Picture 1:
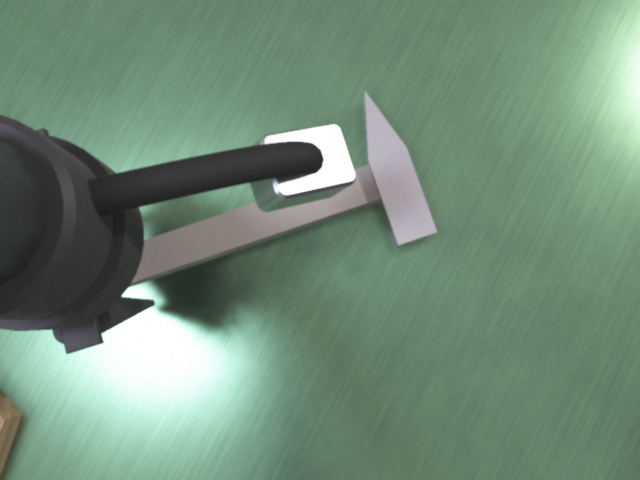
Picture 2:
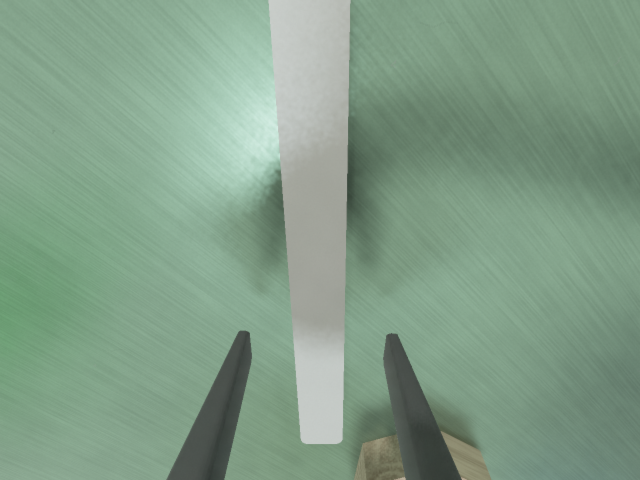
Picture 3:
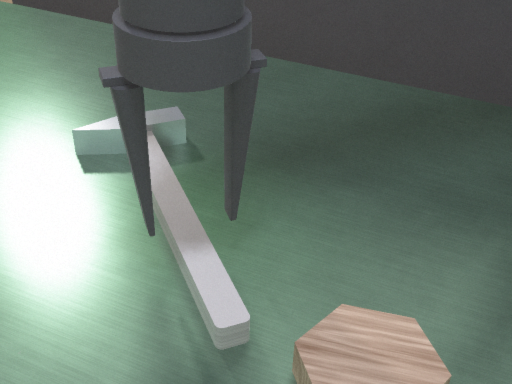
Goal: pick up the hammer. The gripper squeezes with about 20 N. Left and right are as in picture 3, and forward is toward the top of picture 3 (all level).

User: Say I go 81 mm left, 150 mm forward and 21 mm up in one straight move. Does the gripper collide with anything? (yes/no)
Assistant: no
